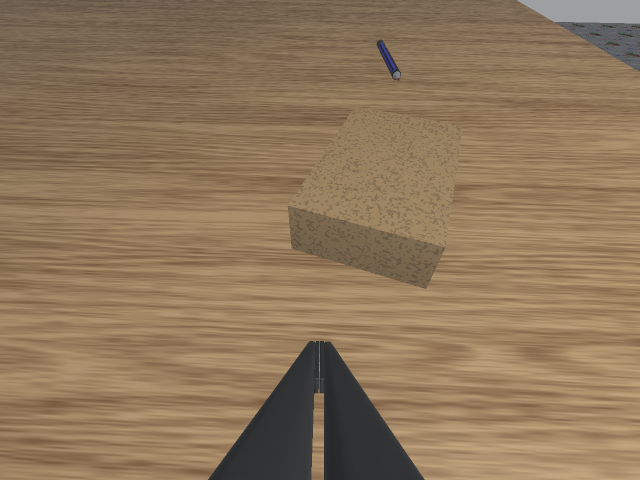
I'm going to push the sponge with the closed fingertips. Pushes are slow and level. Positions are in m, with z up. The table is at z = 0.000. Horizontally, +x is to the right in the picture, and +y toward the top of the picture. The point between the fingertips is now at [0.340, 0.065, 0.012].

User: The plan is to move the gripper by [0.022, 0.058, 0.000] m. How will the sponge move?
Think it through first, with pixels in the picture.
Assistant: The push goes from [319, 346] to [368, 223].
In the picture, it goes mostly up.
The center of mass is at [384, 182].
The push's line passes through the center of mass.
Pushing up, through the center of mass, slides it with almost no turn.
Answer: It slides along with almost no turn.

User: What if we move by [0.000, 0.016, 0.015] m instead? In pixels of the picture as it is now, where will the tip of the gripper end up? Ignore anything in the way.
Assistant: [320, 280]

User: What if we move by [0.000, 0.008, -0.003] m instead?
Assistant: [319, 328]
